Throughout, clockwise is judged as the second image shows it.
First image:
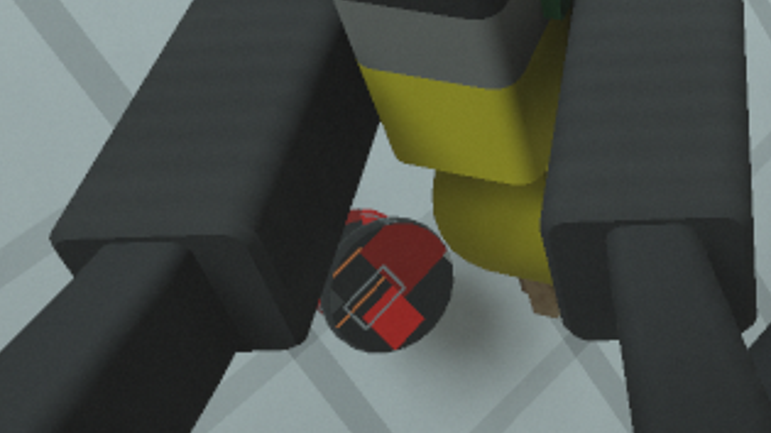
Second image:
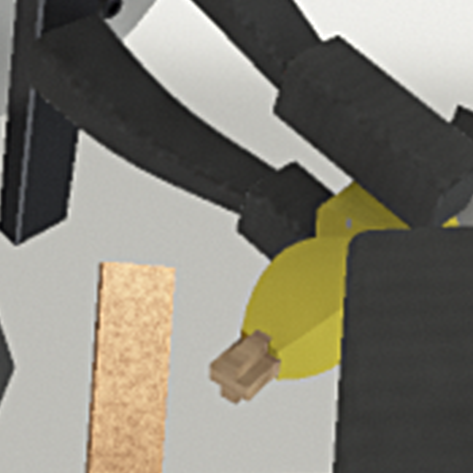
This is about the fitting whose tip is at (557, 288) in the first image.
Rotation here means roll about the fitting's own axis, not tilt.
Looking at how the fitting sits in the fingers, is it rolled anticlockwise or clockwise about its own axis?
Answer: Anticlockwise
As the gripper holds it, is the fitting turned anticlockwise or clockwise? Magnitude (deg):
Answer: Anticlockwise, 14°
